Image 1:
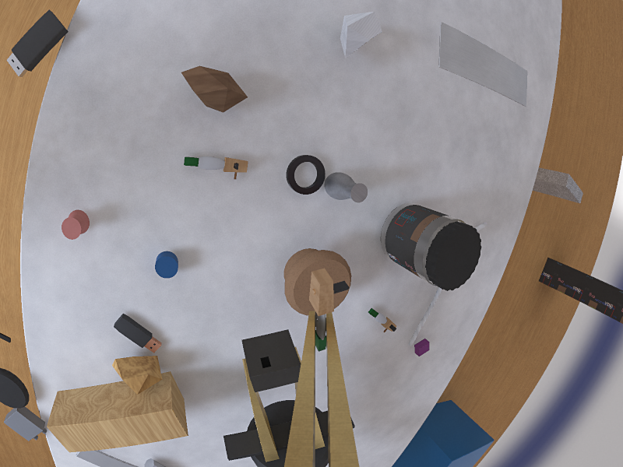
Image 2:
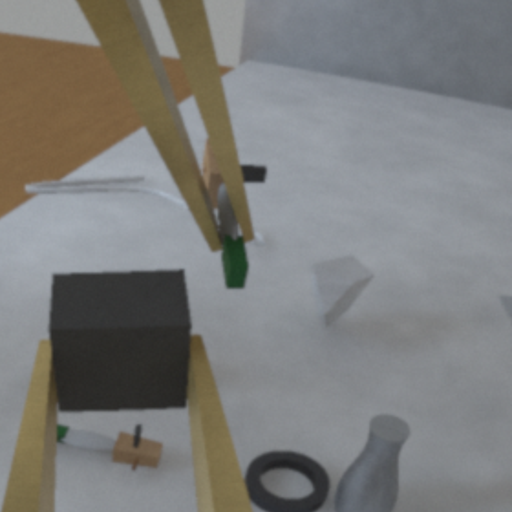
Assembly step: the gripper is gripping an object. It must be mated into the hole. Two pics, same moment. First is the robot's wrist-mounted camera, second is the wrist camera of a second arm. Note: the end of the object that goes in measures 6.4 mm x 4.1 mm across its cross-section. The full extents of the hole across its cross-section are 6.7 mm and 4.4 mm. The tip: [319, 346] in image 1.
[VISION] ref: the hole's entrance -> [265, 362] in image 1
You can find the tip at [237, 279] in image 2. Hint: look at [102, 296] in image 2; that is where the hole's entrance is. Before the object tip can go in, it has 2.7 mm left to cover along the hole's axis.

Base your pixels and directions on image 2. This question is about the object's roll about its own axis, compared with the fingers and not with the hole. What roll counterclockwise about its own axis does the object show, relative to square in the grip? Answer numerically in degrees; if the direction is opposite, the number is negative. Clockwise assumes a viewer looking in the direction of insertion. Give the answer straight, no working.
23
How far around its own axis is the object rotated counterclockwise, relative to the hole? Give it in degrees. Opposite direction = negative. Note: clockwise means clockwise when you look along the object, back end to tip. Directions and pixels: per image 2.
5
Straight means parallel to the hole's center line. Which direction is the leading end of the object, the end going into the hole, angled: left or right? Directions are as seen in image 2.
left
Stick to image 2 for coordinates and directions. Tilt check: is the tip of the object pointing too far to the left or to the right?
left
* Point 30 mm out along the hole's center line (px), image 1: [256, 324]
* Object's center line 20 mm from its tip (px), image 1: [320, 321]
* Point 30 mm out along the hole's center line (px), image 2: [101, 209]
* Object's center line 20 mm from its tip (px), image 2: [227, 220]
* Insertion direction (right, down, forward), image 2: [0.01, 0.55, -0.84]
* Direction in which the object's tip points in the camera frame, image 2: [-0.01, 0.57, -0.82]
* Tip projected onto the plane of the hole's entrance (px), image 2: [239, 288]
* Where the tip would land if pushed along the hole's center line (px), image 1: [319, 349]
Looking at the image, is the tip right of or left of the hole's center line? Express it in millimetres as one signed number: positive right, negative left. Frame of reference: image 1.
28.4
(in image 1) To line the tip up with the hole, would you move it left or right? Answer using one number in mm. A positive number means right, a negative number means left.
-28.4
